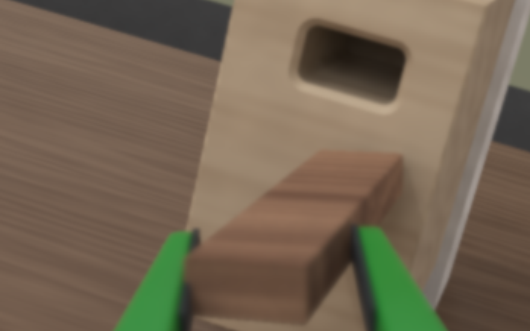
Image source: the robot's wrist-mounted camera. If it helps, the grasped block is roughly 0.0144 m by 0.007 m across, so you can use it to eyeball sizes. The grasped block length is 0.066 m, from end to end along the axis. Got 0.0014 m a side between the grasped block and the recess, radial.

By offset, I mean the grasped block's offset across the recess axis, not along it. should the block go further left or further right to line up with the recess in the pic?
further left
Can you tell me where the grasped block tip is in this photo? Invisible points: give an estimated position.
(360, 172)
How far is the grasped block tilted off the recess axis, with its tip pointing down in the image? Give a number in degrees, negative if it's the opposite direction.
2
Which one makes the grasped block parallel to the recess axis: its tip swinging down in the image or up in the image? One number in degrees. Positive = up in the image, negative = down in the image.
2
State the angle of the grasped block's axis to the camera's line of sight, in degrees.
16 degrees
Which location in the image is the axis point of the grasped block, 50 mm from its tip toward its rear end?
(282, 252)
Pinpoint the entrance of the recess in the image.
(349, 66)
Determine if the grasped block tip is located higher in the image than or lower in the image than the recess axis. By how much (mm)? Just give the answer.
Lower, 17.1 mm
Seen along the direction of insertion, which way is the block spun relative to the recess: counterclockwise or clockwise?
It's spun counterclockwise.
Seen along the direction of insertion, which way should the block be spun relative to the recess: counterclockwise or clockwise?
It should be spun clockwise.
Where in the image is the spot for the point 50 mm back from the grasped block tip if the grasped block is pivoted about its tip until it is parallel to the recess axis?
(275, 263)
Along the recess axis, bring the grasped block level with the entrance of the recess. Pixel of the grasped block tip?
(362, 169)
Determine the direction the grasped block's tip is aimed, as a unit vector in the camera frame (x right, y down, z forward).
[0.25, -0.27, 0.93]
